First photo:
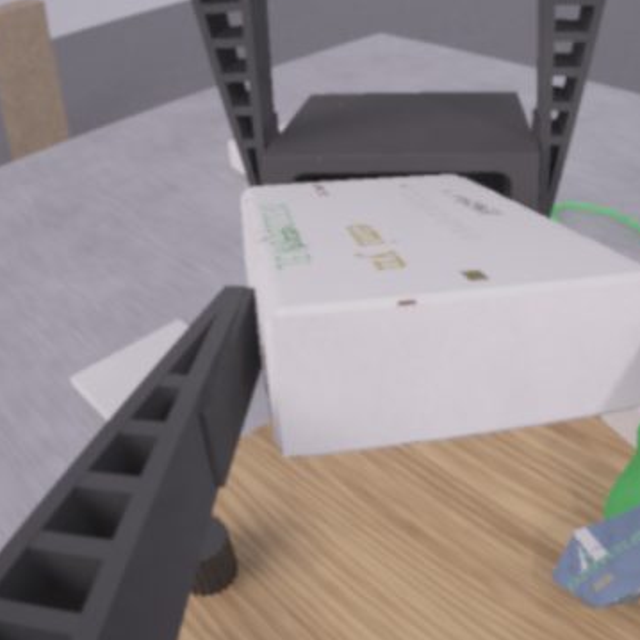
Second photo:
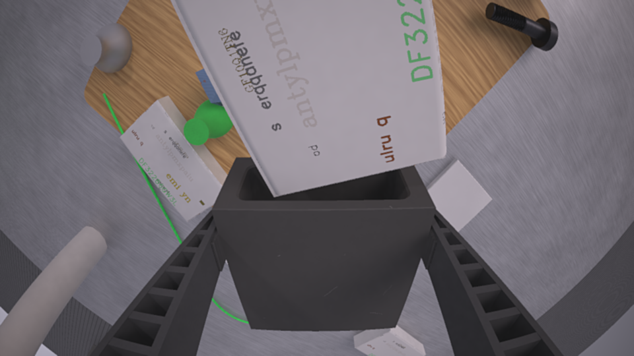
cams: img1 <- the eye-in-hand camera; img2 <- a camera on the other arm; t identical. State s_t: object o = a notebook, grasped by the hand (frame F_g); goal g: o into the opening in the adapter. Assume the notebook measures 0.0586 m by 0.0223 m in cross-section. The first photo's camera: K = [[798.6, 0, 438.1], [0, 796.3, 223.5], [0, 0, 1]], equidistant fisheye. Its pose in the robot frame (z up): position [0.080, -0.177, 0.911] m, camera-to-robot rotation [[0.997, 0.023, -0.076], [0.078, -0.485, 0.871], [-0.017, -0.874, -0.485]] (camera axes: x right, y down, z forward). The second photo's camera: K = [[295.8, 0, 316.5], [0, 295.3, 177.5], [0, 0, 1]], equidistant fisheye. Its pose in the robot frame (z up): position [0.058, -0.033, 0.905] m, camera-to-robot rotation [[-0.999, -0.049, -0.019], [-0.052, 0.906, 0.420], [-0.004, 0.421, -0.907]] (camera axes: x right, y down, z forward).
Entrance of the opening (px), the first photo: [401, 215]
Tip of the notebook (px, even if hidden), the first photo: [355, 222]
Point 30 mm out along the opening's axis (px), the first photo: [393, 259]
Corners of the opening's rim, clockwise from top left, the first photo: [290, 175], [511, 173], [510, 254], [297, 255]
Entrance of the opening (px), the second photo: [323, 180]
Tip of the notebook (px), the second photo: [356, 157]
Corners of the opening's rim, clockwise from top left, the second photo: [249, 164], [396, 163], [410, 198], [235, 199]
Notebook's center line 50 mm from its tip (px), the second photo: [312, 14]
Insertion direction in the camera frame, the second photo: [0.01, 0.84, 0.54]
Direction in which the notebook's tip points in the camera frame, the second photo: [0.30, 0.71, 0.64]
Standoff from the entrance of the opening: 1.03 cm
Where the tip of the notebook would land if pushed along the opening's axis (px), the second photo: [354, 183]
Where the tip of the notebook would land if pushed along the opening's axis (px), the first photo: [359, 208]
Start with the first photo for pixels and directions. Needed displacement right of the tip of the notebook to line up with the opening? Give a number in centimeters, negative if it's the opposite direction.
1.16
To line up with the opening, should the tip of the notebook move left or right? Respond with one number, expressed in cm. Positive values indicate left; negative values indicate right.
-1.16
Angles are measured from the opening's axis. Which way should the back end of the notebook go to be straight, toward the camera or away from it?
Away from the camera, by 13°.
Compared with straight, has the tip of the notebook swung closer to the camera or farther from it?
farther
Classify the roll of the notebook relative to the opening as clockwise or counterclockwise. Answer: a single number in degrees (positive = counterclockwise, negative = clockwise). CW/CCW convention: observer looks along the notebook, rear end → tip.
-1
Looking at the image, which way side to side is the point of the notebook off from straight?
Left
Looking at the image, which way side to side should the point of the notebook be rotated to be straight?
Right
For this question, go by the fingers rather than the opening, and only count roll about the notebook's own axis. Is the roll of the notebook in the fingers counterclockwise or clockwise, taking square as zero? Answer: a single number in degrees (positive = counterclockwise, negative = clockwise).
1
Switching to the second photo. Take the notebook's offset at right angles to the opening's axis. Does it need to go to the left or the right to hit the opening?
left
